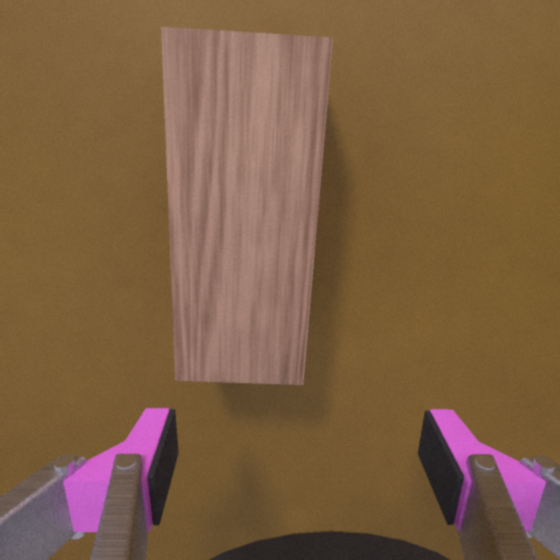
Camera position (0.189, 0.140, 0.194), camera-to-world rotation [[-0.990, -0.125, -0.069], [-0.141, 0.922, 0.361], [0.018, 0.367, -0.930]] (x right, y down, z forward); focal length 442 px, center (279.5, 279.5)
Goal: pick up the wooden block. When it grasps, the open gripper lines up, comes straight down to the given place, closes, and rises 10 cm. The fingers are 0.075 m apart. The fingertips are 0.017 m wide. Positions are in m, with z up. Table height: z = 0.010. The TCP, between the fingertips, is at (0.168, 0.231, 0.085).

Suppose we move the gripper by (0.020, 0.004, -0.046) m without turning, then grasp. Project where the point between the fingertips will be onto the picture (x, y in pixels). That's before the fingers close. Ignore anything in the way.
(242, 356)

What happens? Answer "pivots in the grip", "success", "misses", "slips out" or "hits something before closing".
success

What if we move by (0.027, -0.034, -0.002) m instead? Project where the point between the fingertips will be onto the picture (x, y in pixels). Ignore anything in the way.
(222, 320)

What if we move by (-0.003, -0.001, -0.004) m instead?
(309, 422)

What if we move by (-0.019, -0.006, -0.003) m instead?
(361, 415)
